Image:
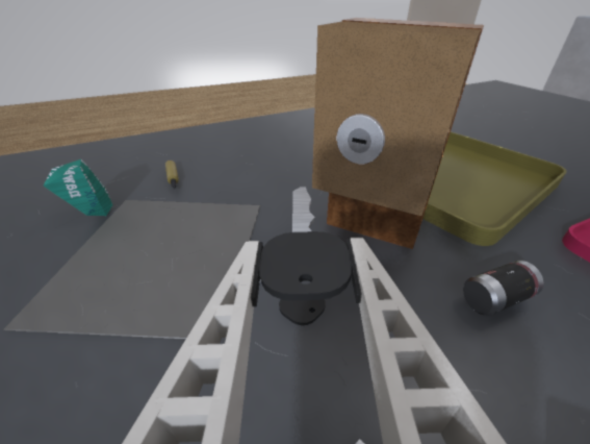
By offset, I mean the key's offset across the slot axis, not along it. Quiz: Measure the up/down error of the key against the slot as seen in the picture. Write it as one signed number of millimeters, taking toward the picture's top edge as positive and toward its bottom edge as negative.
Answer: +2.1 mm
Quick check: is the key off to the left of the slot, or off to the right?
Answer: It's off to the left.
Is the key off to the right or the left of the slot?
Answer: It's off to the left.
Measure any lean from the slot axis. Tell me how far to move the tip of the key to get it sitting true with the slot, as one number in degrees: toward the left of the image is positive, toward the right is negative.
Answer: -27.2°
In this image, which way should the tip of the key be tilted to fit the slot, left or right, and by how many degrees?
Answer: Right, 27.2 degrees
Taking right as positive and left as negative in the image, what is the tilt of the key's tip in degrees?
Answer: -27.2°
